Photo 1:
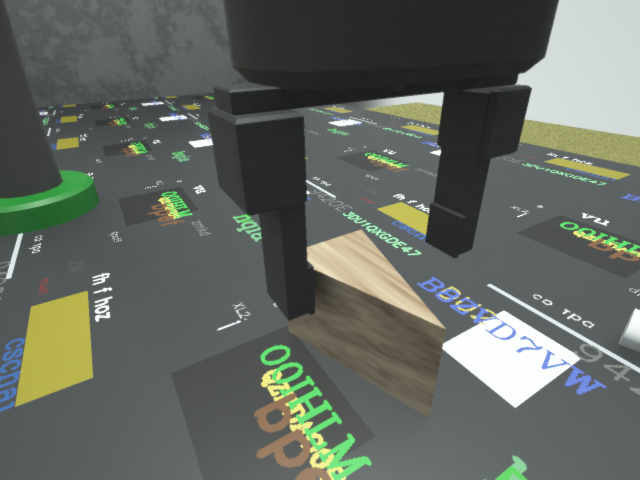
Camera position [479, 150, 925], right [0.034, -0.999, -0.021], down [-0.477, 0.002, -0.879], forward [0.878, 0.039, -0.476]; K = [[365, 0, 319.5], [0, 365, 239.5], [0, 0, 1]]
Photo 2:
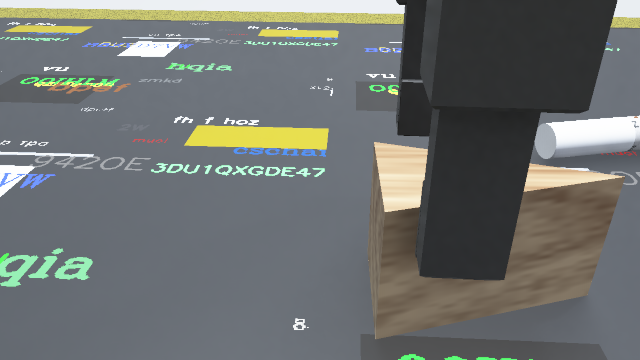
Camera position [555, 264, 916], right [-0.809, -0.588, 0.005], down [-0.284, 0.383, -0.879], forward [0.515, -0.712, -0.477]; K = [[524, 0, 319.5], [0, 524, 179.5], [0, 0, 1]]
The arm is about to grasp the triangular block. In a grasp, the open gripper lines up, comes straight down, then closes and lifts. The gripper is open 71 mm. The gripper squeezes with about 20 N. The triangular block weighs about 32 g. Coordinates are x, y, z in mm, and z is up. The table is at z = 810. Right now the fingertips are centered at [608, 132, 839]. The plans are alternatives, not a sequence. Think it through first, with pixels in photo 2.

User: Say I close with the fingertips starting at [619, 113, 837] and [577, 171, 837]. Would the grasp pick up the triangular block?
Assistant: Open fingertips: [430, 159] and [490, 302]
Their height above the table: 27 mm
Way in: clear.
The fingers overlap it by 13 mm from their tips.
Width at the pads: 31 mm
Once gripped, the pads press on it about 15° from head-on.
Weight: about 32 g
Center of mass: [450, 236], 1 mm horizontally from the middle of where it's gripped
The pads can hold that.
Answer: Yes

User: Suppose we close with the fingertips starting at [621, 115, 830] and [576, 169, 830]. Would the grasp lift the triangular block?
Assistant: Open fingertips: [419, 178] and [490, 326]
Their height above the table: 20 mm
Way in: clear.
The fingers overlap it by 21 mm from their tips.
Width at the pads: 31 mm
Once gripped, the pads press on it about 15° from head-on.
Weight: about 32 g
Center of mass: [450, 236], 1 mm horizontally from the middle of where it's gripped
The pads can hold that.
Answer: Yes

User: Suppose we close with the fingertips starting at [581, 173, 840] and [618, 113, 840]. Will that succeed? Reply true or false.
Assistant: Open fingertips: [471, 291] and [432, 151]
Their height above the table: 30 mm
Way in: clear.
The fingers overlap it by 10 mm from their tips.
Width at the pads: 33 mm
Once gripped, the pads press on it about 15° from head-on.
Weight: about 32 g
Center of mass: [450, 236], 2 mm horizontally from the middle of where it's gripped
The pads can hold that.
Answer: true
